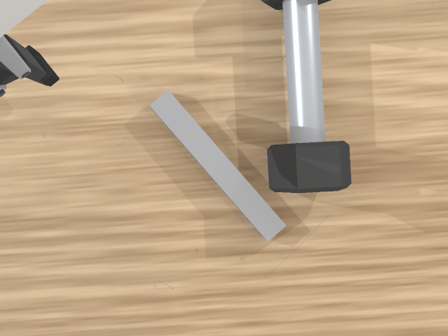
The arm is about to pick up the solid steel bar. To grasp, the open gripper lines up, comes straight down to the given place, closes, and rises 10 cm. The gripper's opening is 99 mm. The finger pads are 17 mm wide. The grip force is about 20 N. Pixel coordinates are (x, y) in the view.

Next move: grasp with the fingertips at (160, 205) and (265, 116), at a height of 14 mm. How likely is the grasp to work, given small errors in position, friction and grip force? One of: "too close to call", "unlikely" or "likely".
too close to call
